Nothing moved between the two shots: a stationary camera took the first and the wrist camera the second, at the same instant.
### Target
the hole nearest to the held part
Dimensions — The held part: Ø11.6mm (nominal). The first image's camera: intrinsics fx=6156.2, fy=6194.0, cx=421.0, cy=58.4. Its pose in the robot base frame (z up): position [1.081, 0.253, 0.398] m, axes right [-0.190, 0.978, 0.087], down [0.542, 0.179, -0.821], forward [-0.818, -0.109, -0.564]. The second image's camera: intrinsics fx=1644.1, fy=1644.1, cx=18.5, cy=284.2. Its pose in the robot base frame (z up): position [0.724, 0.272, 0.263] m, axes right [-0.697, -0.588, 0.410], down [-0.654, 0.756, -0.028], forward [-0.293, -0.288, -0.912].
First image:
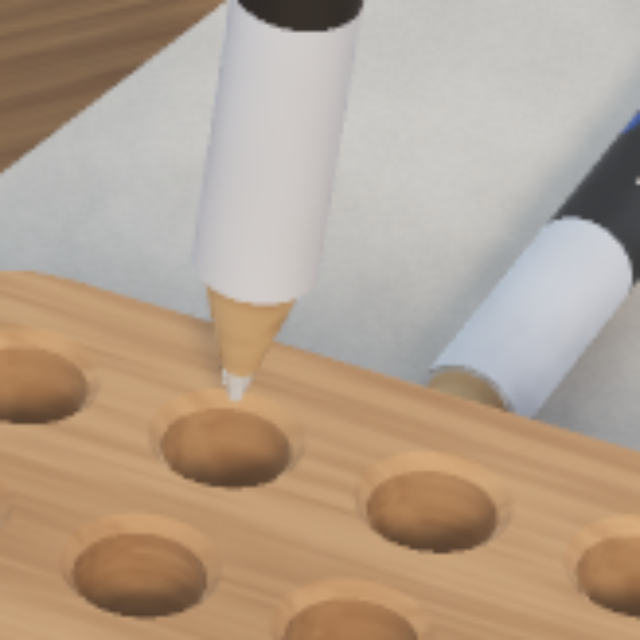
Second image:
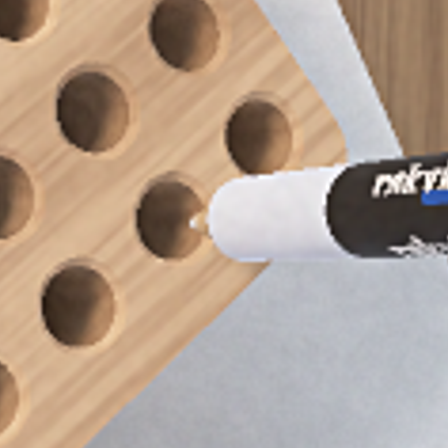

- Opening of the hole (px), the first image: [227, 438]
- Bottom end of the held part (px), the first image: [234, 397]
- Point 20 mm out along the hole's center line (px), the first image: [242, 261]
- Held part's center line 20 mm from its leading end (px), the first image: [261, 225]
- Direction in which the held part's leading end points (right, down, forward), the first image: [-0.14, 0.80, 0.59]
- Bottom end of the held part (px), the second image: [192, 223]
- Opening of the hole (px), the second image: [175, 219]
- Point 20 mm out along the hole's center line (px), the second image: [247, 210]
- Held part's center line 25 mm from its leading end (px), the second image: [279, 216]
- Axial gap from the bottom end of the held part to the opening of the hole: 4.0 mm
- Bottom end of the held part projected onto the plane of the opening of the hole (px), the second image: [179, 225]
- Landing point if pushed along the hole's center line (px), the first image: [231, 432]
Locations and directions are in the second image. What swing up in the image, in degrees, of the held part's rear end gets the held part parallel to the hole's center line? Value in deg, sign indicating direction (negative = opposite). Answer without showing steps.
1
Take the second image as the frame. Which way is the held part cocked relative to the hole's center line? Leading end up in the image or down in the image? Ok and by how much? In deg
1° up
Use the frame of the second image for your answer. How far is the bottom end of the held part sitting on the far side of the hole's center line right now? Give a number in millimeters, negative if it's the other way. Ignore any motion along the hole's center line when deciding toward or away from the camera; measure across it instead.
0.5
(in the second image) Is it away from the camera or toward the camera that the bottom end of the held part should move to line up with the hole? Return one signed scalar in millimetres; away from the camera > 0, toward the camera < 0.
-0.5
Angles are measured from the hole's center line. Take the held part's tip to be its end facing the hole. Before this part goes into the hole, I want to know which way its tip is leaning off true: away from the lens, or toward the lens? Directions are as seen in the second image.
Away from the lens
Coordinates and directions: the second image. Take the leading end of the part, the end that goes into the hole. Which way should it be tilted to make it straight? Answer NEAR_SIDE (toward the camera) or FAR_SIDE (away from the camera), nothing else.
NEAR_SIDE
